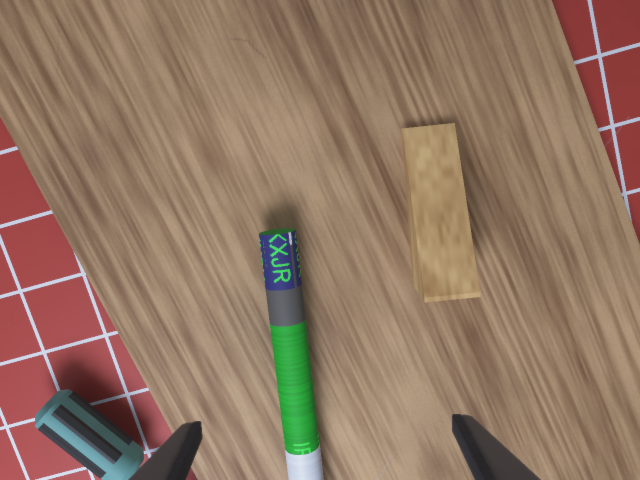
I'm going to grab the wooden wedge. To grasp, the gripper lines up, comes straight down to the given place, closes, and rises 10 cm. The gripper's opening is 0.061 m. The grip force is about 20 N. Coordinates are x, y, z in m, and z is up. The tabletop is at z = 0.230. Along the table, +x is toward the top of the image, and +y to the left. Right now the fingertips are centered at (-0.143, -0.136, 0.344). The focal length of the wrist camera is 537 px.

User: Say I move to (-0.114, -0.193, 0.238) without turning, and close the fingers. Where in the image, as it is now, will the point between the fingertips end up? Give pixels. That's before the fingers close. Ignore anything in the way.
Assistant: (455, 236)

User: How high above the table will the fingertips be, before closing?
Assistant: 0.008 m

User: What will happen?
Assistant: It's held firmly, and lifts cleanly.
